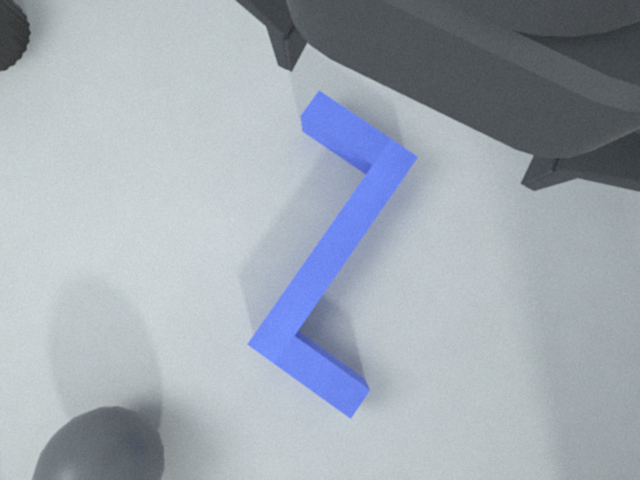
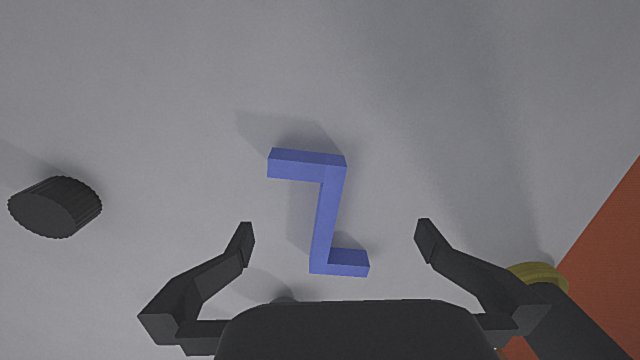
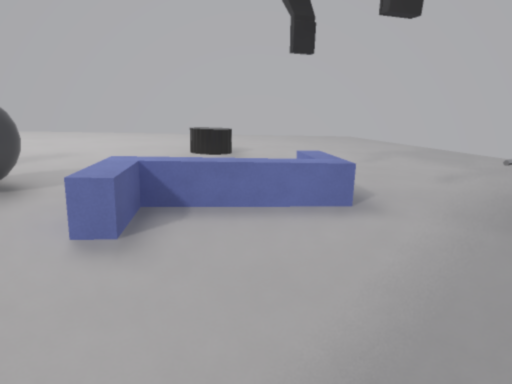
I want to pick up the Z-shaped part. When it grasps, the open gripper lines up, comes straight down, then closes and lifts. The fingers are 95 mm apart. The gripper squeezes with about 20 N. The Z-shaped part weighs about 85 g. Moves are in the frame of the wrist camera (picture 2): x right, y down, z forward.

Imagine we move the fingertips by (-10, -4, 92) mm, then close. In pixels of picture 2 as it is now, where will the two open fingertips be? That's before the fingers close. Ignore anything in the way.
(270, 206) and (367, 204)

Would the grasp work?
Yes.

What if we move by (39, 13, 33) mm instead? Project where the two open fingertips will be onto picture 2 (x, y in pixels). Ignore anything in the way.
(320, 238) and (450, 236)

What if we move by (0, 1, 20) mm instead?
(262, 225) and (403, 223)

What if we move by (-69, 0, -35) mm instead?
(71, 249) and (290, 244)

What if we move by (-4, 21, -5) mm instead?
(244, 270) and (412, 266)

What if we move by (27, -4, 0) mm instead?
(300, 224) and (461, 221)

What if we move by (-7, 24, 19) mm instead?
(251, 261) and (393, 258)

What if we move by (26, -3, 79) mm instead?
(305, 209) and (407, 207)

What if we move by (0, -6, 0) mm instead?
(253, 221) and (415, 218)
